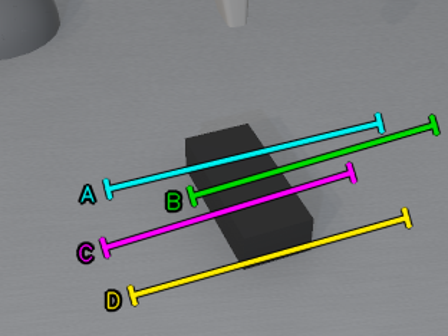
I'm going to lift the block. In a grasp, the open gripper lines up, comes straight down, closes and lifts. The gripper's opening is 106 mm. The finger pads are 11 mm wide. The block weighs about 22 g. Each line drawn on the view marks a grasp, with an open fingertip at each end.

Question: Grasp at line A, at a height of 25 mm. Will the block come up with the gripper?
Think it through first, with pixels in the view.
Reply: Open fingertips: [107, 189] and [379, 123]
Way in: clear.
Between the pads: nothing. They close 10 mm short of it.
Answer: No.
